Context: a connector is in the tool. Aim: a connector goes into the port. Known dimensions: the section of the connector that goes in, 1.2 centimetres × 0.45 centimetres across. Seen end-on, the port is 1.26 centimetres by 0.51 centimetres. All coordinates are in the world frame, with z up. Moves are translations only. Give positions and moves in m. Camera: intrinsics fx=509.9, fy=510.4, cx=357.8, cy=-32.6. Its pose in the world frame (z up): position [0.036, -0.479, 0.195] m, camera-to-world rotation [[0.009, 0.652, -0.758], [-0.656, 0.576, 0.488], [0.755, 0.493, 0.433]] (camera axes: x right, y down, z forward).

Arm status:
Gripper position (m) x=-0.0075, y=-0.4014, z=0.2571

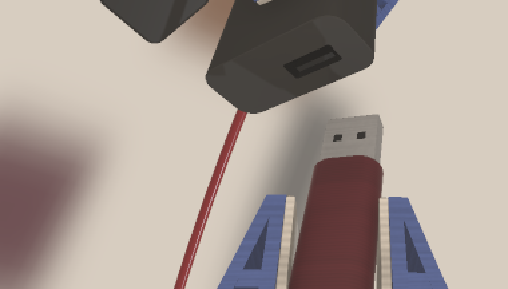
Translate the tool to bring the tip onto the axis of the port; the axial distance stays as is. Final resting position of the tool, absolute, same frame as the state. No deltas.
x=-0.0092, y=-0.4070, z=0.2399
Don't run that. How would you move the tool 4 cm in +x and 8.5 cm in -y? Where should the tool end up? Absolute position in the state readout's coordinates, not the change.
x=0.0325, y=-0.4864, z=0.2571
